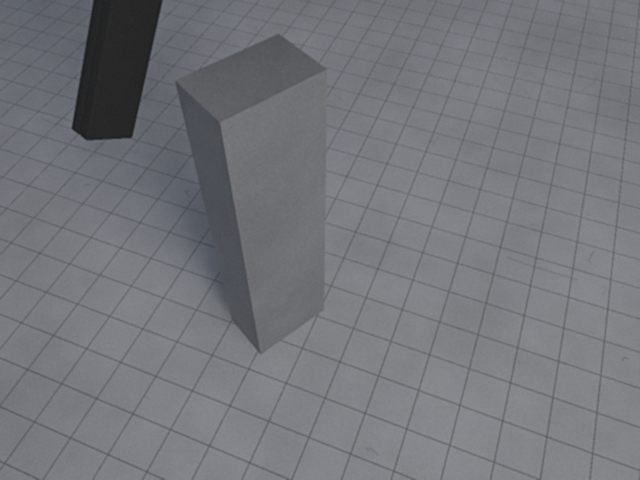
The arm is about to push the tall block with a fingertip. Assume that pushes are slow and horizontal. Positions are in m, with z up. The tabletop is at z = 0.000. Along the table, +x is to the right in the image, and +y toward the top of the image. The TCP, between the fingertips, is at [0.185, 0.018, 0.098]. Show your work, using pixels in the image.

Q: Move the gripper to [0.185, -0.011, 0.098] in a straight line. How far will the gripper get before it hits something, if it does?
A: Path of the gripper's tip: [102, 134] to [74, 211]
Height above the table: 0.098 m to 0.098 m
Nothing is in the way.
Answer: All the way
